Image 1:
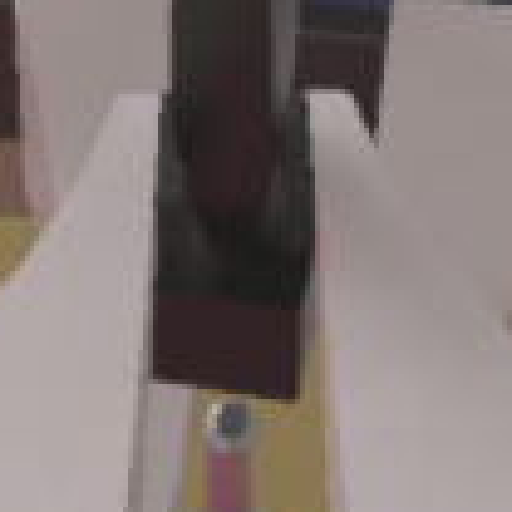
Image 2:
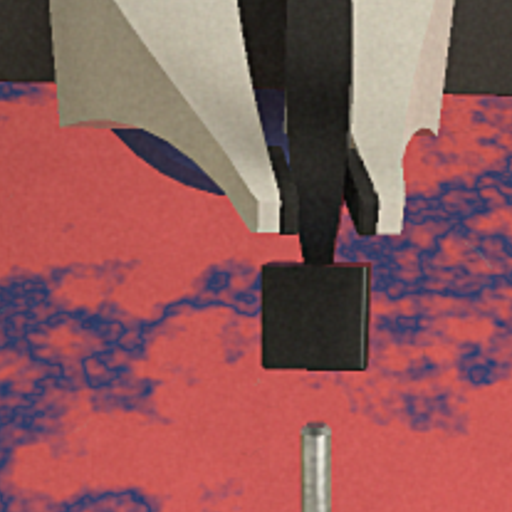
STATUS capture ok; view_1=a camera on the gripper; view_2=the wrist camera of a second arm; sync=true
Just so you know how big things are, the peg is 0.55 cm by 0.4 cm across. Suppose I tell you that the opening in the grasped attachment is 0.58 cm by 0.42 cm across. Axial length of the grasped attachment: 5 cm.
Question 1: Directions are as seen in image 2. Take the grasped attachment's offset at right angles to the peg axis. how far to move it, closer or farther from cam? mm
farther, 3.0 mm
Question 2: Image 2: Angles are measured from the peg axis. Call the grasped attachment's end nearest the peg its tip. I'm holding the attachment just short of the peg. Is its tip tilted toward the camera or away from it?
Toward the camera.
